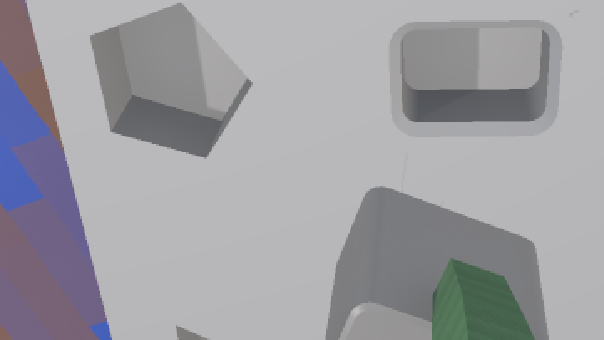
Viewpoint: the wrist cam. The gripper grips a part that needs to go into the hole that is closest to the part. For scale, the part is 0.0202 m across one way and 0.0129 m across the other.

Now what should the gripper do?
Roll the part 23° anticlockwise, as seen from its rear end. Move the part 5.7 mm to the right and 3.3 mm nearer to the camera. Then slide it straight in.
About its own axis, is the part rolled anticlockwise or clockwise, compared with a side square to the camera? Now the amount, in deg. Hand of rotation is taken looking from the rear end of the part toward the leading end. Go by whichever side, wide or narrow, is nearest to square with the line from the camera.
22° clockwise
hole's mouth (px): (474, 80)
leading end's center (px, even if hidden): (435, 258)
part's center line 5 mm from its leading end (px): (435, 282)
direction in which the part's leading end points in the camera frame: [0.02, -0.63, 0.78]
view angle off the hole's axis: 22°
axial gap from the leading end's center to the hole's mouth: 41.8 mm
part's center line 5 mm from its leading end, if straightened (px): (435, 282)
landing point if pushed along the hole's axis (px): (435, 104)
